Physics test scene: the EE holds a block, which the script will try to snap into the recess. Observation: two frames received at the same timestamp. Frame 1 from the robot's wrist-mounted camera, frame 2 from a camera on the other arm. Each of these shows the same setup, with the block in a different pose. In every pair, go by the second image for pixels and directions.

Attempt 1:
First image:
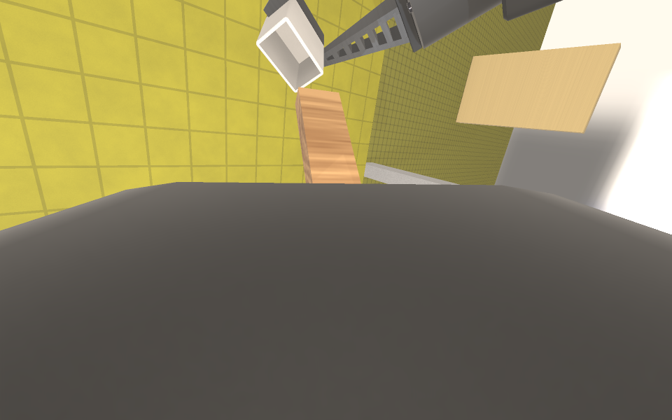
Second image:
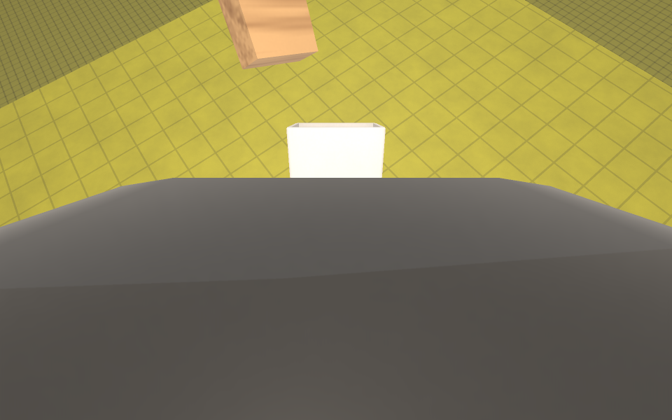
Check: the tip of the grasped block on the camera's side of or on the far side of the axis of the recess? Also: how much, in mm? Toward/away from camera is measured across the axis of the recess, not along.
camera's side, 4.0 mm

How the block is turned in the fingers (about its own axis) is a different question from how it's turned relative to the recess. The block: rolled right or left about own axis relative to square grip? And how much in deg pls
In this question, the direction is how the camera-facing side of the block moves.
left, 17 degrees

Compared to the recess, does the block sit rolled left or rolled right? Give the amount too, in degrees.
right, 42 degrees
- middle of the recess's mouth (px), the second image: (336, 124)
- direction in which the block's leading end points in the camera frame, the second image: [0.24, 0.89, 0.39]

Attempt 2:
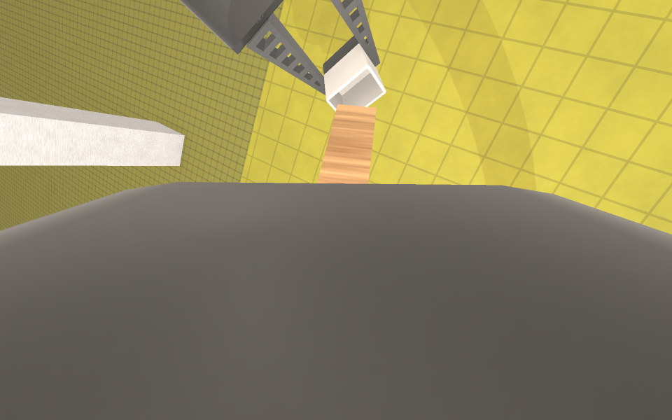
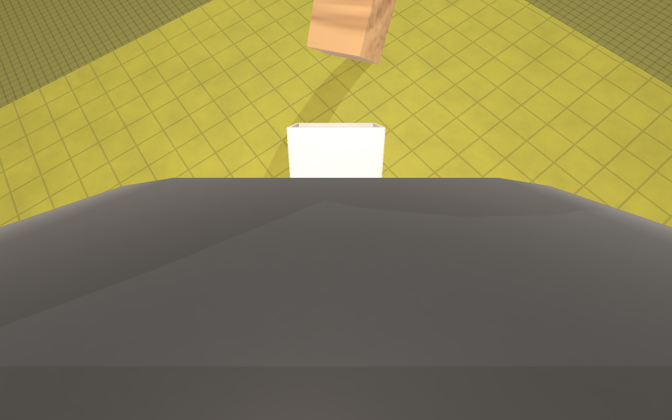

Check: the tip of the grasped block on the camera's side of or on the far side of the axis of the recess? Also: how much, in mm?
camera's side, 1.5 mm

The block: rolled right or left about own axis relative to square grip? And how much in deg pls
0 degrees

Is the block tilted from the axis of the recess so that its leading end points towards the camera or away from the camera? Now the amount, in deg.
away, 4 degrees

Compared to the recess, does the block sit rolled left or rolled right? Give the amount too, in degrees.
left, 39 degrees
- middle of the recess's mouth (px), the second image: (336, 124)
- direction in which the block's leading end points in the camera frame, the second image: [-0.23, 0.87, 0.44]

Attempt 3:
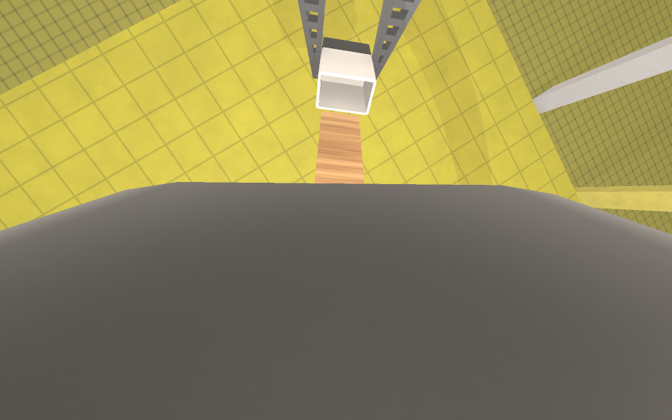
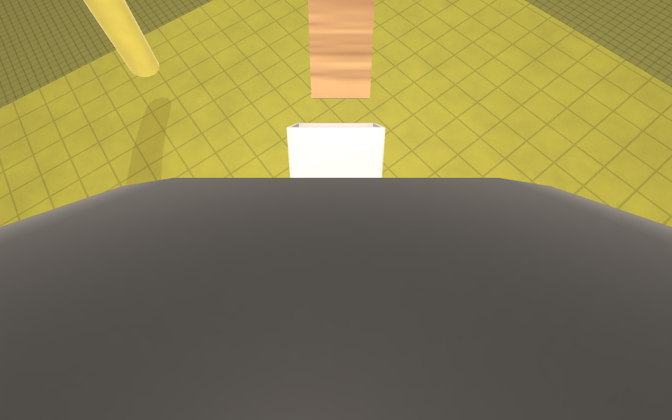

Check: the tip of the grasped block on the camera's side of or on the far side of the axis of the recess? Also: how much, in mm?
far side, 12.5 mm

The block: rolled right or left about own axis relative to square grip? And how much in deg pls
left, 8 degrees

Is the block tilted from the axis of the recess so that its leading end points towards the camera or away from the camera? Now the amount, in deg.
0 degrees

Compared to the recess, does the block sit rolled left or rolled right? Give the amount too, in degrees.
0 degrees
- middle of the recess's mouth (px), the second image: (336, 124)
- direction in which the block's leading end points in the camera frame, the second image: [0.00, 0.92, 0.39]
